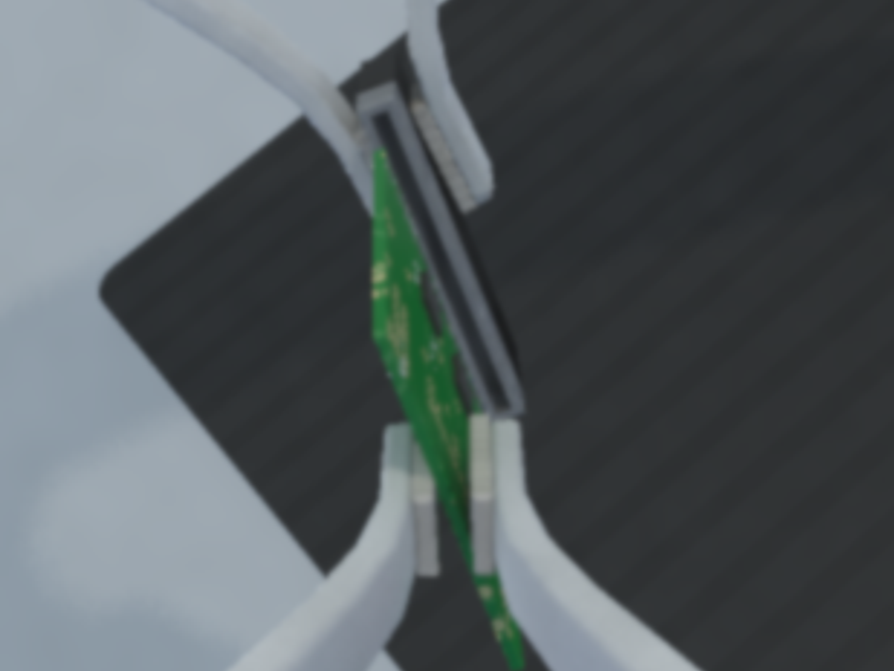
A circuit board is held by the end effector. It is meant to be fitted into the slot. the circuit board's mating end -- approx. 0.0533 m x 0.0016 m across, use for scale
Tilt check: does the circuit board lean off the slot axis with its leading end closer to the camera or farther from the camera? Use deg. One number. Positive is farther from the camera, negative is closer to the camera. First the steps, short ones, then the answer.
Leading end at (439, 310)
30 mm back along its center line: (448, 433)
If it were straight, that would be at (442, 419)
The difference has a component of 13.9 px farther from the camera
At about 6.76 px/mm, that's 13.9 / 6.76 = 2.1 mm
Its tail end leans asin(2.1 / 30) = 4° that way, so its leading end points closer to the camera
So: -4
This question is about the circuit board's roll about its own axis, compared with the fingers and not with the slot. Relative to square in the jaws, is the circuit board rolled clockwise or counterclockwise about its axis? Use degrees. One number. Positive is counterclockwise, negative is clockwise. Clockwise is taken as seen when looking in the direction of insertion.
15
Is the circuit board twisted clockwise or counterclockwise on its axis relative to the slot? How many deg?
clockwise, 3°
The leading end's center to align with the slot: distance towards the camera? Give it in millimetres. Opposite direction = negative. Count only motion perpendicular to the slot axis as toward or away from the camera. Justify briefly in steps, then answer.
Leading end at (439, 310), slot at (444, 270)
Gap along the axis ≈ 18.8 mm
Pushed straight in, it lands at (438, 254)
Its miss has a component of 16.3 px closer to the camera
Scale that way ≈ 5.88 px/mm
Offset = 16.3 / 5.88 = 2.8 mm
So: -2.8
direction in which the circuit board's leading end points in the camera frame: [-0.04, -0.55, 0.83]
